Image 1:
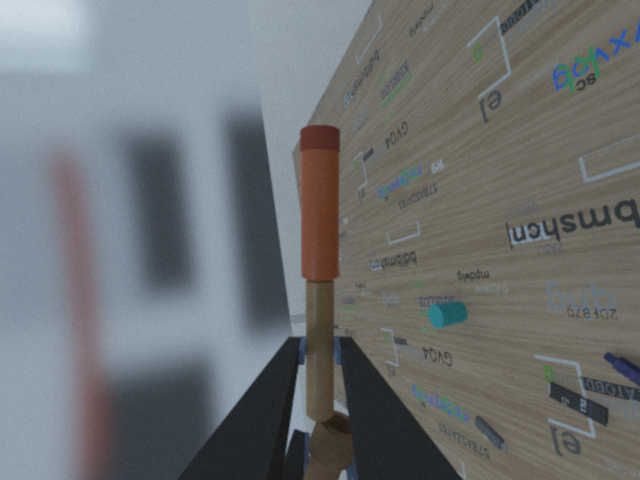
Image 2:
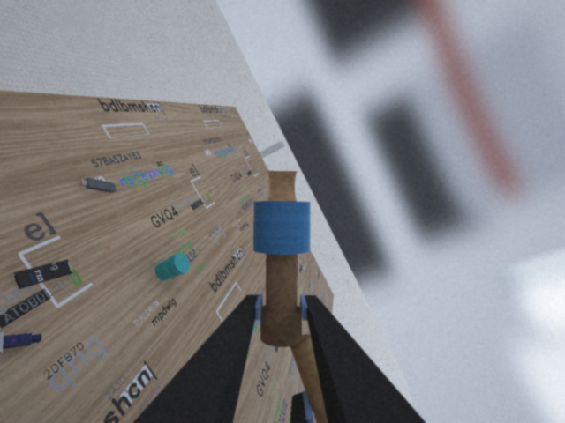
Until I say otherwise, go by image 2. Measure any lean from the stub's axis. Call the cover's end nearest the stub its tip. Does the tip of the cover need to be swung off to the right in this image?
Yes.
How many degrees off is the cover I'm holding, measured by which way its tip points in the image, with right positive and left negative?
-19°
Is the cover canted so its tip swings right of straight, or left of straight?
Left
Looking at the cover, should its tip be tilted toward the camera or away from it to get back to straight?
toward
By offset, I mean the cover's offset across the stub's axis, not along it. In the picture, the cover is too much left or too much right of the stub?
Too much left
